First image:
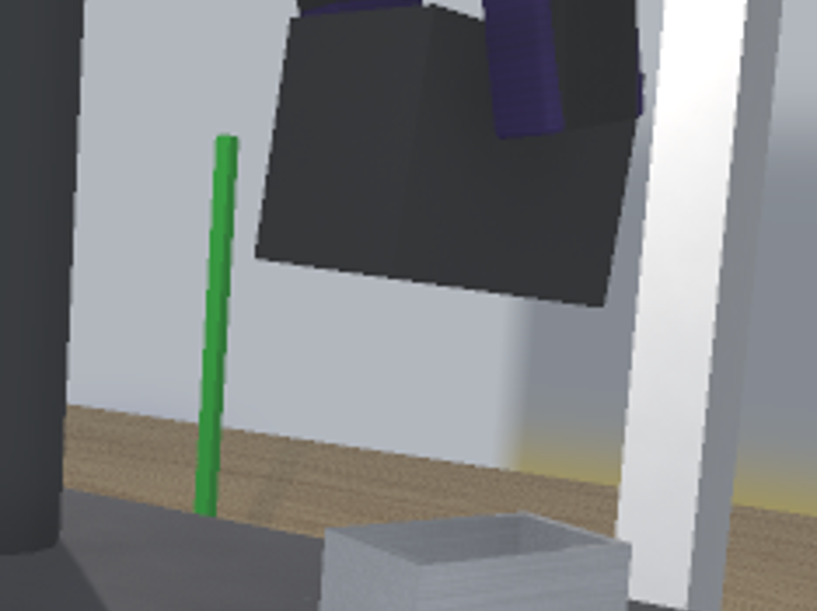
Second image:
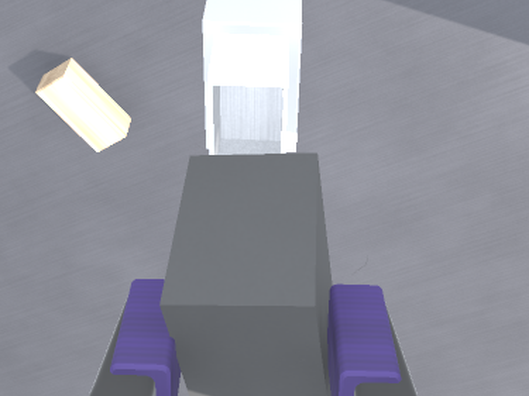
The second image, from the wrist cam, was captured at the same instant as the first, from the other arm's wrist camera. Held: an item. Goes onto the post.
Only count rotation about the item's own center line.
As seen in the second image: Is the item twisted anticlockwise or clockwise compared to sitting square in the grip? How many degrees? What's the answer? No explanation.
anticlockwise, 8°
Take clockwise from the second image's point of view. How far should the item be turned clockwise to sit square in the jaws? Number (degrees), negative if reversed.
+8
